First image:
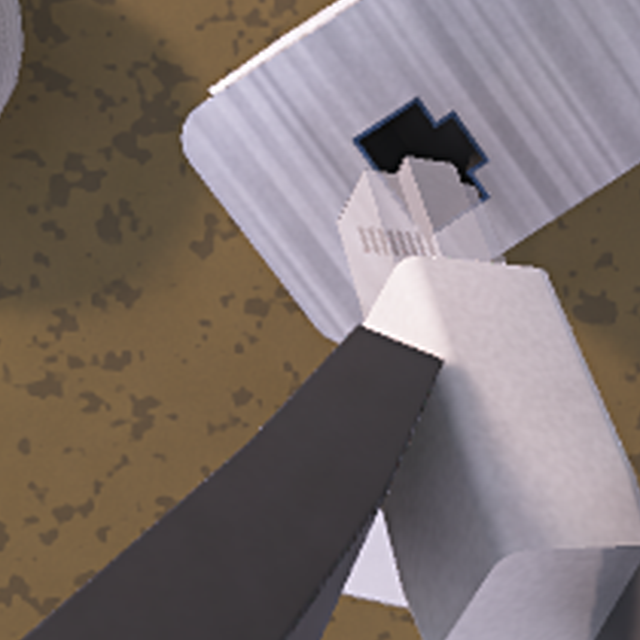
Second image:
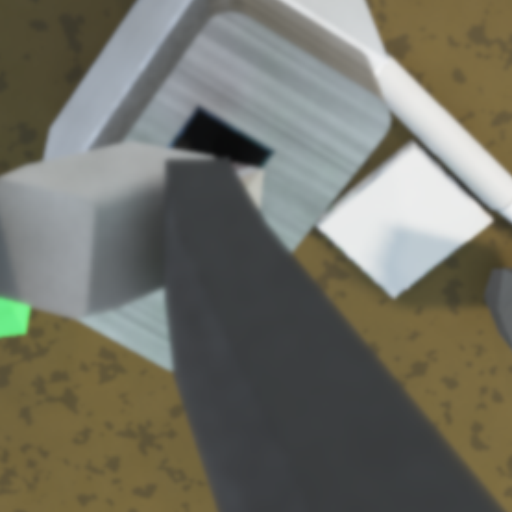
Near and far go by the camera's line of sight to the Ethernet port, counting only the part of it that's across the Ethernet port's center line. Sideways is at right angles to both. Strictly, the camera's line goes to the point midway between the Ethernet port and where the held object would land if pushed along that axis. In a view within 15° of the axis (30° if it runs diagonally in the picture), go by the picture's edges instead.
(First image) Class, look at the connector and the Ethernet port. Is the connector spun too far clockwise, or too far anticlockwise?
anticlockwise
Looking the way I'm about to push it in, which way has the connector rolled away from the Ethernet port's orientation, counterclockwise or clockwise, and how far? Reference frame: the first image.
Counterclockwise, 33°.
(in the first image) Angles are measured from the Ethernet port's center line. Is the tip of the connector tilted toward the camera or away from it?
toward
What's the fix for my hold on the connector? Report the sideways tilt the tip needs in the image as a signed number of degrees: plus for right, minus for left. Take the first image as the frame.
29°
